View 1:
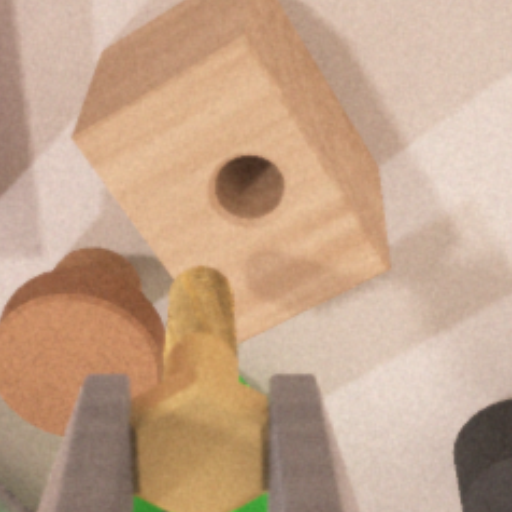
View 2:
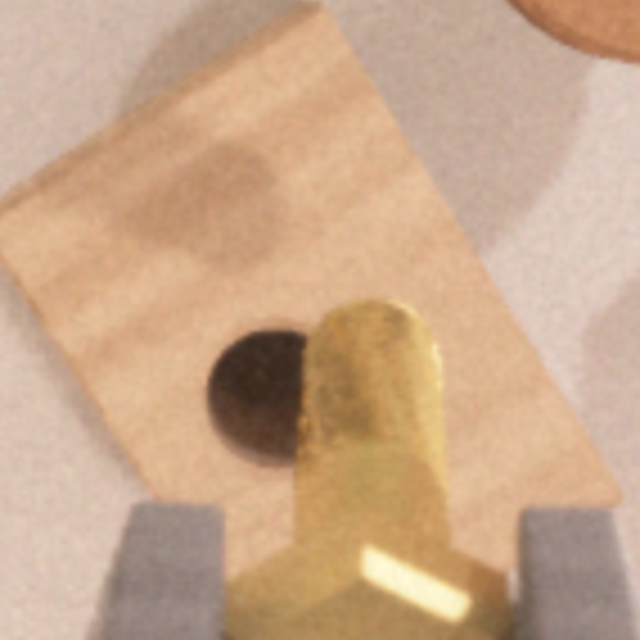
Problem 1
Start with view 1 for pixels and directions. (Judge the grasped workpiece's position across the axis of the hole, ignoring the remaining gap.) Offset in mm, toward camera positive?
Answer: -7.0 mm
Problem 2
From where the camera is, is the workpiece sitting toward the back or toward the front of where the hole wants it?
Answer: back
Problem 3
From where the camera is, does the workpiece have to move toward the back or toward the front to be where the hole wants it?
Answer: front
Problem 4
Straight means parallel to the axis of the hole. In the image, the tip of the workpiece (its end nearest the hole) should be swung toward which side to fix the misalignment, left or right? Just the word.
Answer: right
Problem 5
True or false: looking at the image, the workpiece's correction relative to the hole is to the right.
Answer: True
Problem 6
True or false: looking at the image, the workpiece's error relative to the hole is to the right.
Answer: False
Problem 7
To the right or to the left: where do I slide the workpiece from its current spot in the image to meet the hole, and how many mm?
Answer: To the right, 6.0 mm
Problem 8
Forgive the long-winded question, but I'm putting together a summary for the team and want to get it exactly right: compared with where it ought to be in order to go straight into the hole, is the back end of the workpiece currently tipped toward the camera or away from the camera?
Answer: Toward
